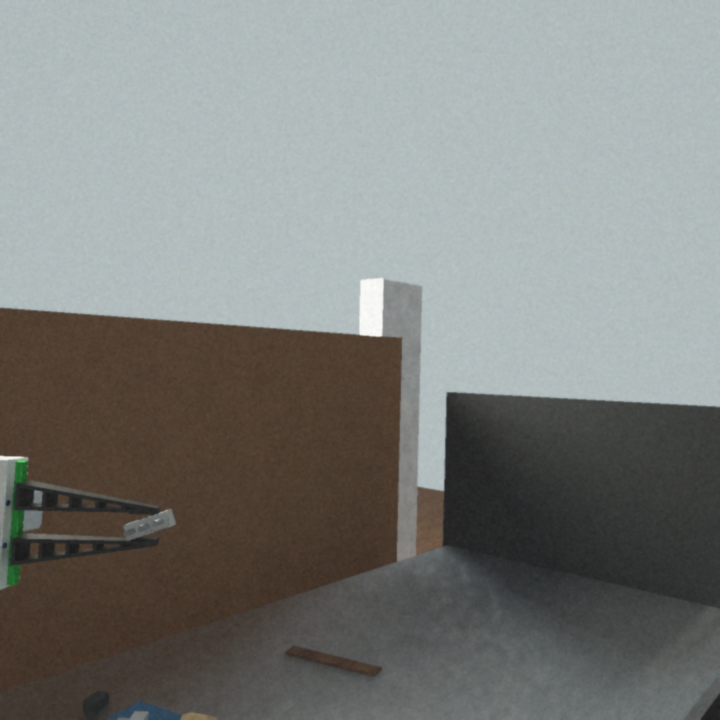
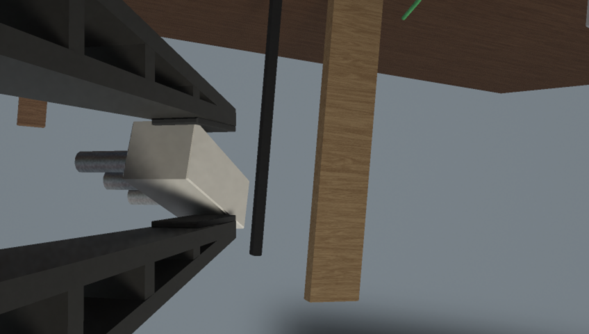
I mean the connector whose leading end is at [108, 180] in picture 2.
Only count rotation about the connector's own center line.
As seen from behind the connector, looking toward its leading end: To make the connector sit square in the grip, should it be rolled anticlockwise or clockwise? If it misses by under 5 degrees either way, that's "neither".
anticlockwise
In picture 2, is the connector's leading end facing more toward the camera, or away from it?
away
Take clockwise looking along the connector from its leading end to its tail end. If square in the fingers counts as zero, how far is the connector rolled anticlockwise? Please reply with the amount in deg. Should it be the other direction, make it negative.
20
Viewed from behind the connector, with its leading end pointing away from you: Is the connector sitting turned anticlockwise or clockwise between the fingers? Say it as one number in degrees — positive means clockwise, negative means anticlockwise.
20
